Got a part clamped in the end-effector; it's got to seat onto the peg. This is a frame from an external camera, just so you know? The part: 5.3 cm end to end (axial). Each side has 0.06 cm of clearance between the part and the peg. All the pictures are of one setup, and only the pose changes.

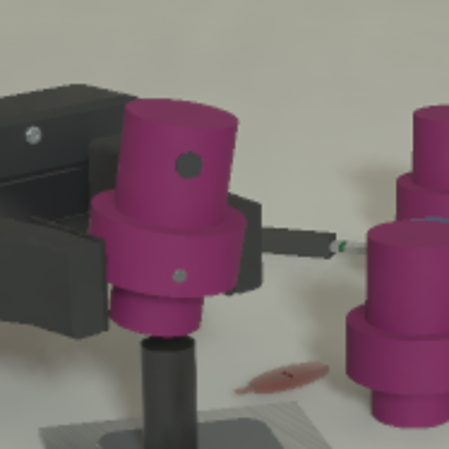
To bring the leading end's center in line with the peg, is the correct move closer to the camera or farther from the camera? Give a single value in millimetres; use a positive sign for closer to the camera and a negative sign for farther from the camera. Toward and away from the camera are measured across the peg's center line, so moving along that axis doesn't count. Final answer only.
-3.7

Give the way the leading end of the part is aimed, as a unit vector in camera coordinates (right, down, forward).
[-0.13, 0.91, 0.40]

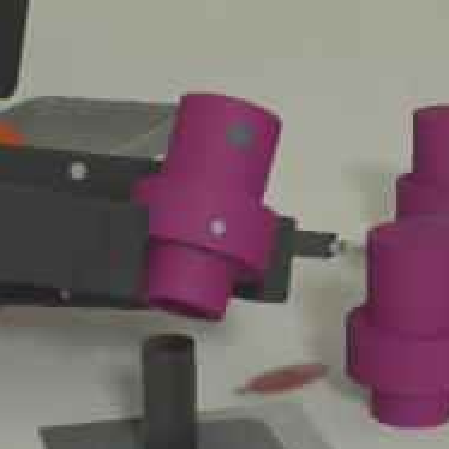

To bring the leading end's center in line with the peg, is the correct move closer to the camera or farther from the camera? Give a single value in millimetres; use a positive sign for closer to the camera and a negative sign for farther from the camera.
4.6

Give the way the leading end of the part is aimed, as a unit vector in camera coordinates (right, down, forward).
[-0.26, 0.96, -0.10]

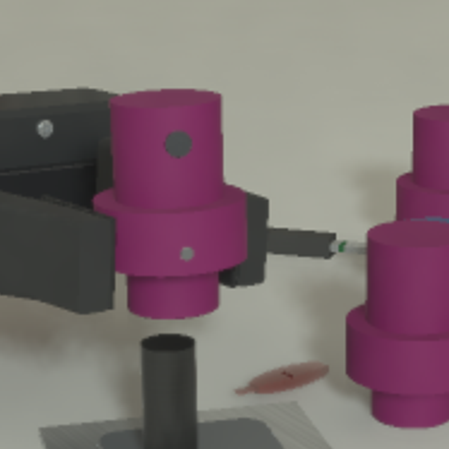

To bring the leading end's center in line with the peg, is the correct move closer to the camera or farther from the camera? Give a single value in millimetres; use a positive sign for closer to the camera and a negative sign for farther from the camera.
3.0

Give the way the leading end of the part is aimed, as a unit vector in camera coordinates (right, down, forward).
[0.04, 0.94, 0.35]

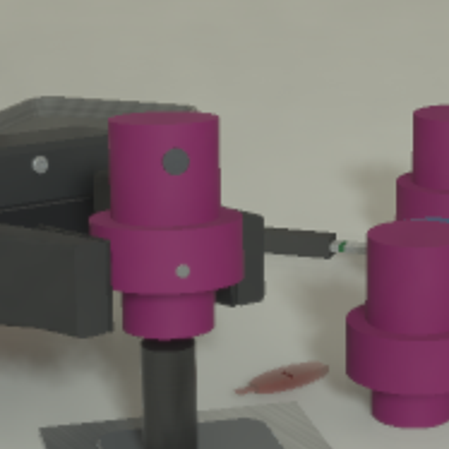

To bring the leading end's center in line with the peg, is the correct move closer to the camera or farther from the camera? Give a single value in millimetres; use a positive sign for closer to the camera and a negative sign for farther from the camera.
-0.5

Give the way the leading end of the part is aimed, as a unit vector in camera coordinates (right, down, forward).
[0.03, 0.96, 0.29]

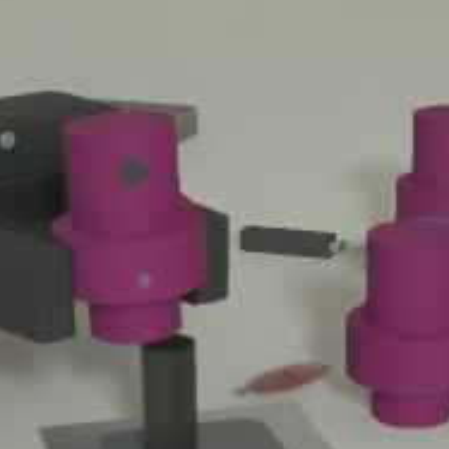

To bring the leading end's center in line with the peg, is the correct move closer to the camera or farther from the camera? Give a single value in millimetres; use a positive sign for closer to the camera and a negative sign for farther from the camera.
1.3

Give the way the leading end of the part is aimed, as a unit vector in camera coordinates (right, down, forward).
[0.08, 0.92, 0.39]

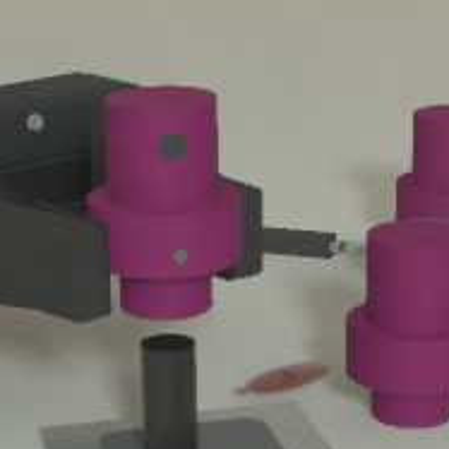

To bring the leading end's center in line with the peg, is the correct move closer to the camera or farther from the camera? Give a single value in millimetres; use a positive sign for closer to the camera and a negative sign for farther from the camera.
0.0

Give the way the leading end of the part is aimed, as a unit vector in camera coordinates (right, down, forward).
[0.03, 0.92, 0.38]

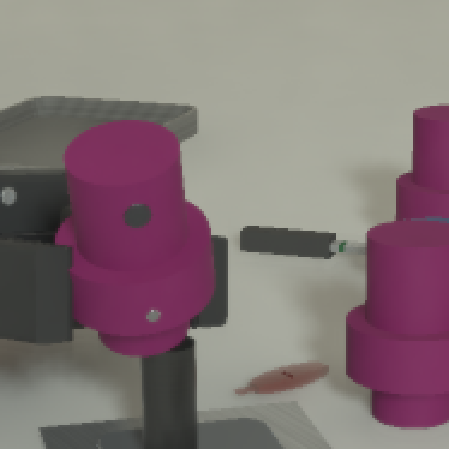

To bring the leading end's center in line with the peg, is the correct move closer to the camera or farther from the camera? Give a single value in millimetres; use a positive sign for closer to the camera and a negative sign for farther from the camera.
0.4

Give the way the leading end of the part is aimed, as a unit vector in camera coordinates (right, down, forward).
[0.09, 0.73, 0.67]

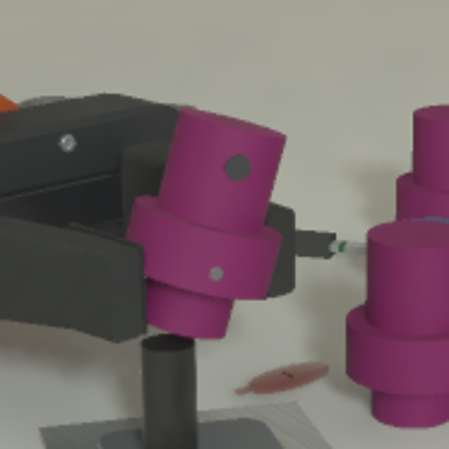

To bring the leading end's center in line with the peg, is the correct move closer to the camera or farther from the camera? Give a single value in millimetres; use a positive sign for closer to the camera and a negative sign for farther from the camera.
2.9

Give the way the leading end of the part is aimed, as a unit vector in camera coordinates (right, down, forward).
[-0.24, 0.93, 0.27]
